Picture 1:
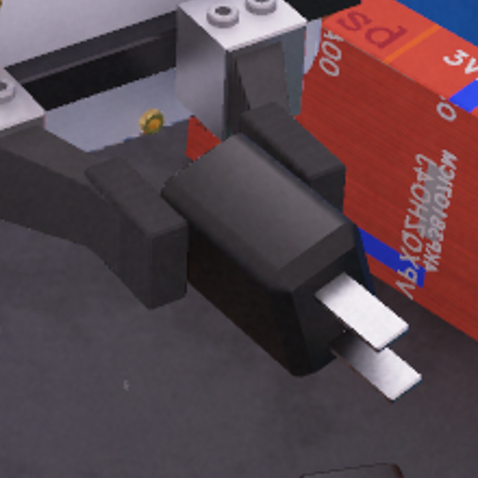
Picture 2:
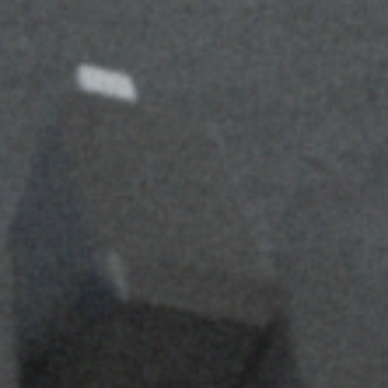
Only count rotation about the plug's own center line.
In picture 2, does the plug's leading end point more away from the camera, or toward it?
Away
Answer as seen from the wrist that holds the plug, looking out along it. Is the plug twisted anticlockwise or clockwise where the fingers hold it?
Clockwise
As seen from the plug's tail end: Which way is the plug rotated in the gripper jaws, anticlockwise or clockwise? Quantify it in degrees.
Clockwise, 17°
